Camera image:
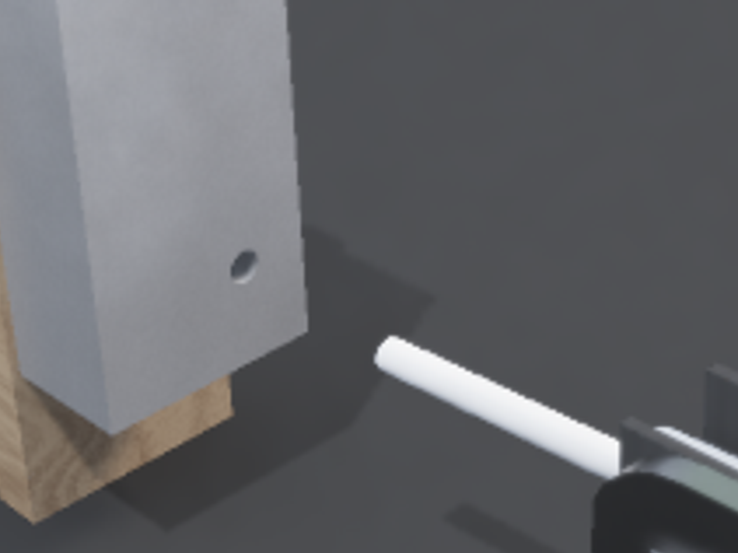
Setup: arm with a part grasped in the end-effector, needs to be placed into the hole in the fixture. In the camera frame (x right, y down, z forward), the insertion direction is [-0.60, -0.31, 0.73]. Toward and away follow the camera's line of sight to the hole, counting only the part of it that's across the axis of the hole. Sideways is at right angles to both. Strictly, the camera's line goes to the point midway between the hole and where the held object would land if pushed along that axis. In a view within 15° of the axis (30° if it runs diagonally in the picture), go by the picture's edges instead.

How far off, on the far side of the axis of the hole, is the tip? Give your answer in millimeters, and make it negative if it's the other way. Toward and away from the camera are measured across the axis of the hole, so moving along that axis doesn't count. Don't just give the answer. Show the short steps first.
Tip at x=388, y=353, hole at x=244, y=266
Gap along the axis ≈ 27.0 mm
Pushed straight in, it lands at x=245, y=278
Its miss has a component of 6.4 px away from the camera
Scale that way ≈ 5.07 px/mm
Offset = 6.4 / 5.07 = 1.3 mm
Answer: 1.3
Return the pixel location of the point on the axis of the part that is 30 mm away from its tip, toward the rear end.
x=586, y=448
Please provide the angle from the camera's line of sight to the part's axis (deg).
54°
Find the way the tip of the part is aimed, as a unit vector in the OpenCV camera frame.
[-0.64, -0.29, 0.71]
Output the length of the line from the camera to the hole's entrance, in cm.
26.2 cm
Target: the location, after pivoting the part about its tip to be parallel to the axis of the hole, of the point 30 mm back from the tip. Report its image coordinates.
x=577, y=454
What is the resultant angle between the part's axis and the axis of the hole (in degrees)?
3°
